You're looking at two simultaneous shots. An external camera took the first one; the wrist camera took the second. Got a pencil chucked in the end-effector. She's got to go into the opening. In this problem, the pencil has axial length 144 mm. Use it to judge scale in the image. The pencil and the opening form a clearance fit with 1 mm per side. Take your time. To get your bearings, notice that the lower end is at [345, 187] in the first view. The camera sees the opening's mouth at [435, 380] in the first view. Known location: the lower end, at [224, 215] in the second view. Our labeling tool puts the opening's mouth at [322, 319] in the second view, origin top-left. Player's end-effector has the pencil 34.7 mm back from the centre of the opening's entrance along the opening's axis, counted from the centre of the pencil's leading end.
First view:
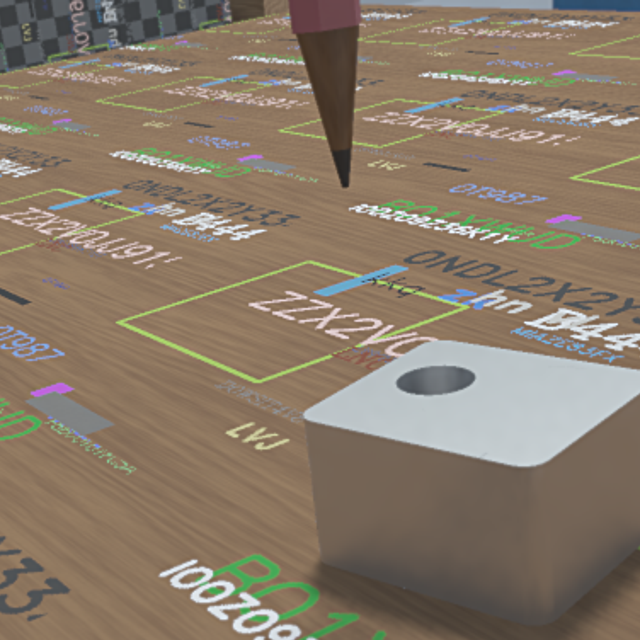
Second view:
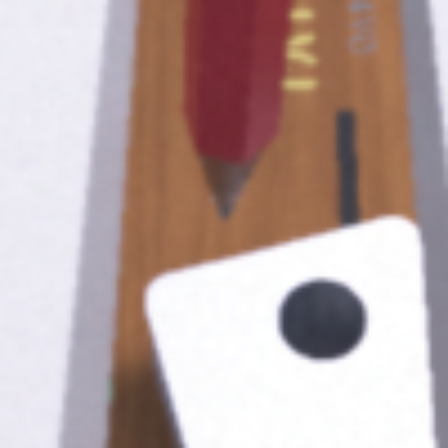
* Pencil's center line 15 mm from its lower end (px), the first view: [333, 84]
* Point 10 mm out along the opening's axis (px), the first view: [430, 321]
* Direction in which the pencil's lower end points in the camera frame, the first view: [0.14, 0.94, 0.31]
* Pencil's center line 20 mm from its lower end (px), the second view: [229, 136]
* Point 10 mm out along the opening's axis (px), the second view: [326, 294]
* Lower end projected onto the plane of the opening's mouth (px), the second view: [224, 313]
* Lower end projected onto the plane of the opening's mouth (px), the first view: [367, 402]

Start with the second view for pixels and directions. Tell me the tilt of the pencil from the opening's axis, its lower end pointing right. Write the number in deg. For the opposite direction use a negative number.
-1

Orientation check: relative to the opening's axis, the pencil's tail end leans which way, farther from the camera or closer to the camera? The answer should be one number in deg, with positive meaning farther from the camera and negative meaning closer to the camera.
4

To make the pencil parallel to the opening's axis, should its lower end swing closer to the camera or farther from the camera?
Farther
